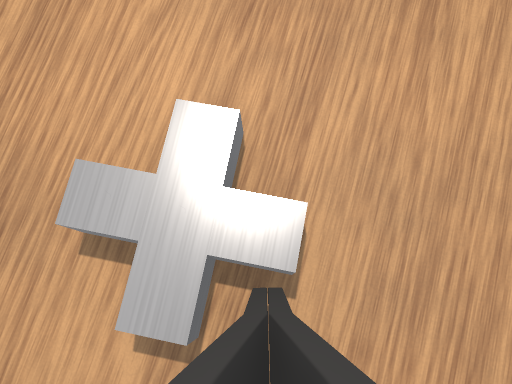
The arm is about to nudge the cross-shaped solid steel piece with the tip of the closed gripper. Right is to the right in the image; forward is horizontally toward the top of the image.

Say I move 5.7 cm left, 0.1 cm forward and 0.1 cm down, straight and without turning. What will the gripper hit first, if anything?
The cross-shaped solid steel piece
